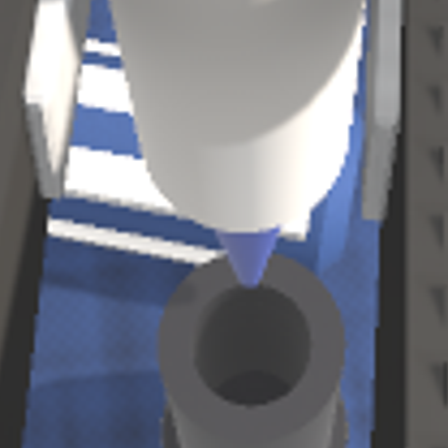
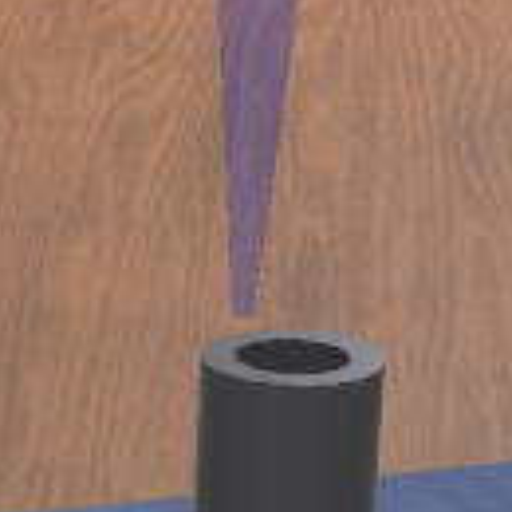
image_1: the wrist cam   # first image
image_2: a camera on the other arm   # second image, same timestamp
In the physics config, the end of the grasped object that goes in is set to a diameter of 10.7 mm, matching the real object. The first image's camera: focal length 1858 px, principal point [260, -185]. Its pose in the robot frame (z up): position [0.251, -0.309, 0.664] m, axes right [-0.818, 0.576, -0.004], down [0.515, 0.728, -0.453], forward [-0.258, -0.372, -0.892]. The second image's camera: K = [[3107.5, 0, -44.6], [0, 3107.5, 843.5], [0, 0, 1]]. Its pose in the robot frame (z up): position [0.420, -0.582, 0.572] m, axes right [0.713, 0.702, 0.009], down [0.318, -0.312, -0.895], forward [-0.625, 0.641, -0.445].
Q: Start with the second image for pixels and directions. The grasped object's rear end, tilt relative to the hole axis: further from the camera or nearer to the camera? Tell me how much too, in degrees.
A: 0 degrees

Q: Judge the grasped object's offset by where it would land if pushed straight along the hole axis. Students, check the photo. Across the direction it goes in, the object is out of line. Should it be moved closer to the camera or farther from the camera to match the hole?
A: Farther

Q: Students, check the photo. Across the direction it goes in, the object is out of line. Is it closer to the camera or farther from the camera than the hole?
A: Closer

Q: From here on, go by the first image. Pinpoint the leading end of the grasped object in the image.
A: [249, 276]

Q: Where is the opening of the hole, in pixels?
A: [251, 344]

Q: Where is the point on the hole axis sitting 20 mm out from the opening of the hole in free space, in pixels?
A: [249, 299]

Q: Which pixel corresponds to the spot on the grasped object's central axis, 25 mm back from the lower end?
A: [246, 209]

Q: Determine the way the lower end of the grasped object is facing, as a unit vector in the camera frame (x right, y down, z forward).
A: [0.00, 0.45, 0.89]

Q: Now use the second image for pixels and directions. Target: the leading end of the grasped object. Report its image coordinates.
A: [242, 313]

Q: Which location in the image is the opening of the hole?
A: [292, 356]

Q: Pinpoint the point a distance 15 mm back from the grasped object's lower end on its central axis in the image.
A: [250, 165]

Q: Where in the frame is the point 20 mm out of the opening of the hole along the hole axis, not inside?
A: [304, 160]

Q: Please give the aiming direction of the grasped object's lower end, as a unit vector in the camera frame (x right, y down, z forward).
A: [-0.01, 0.90, 0.45]

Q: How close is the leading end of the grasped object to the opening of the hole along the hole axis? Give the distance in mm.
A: 5 mm

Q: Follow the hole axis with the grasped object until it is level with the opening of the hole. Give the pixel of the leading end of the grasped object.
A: [240, 359]

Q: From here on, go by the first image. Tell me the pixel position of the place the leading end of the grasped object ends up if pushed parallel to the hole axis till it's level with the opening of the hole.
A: [249, 287]
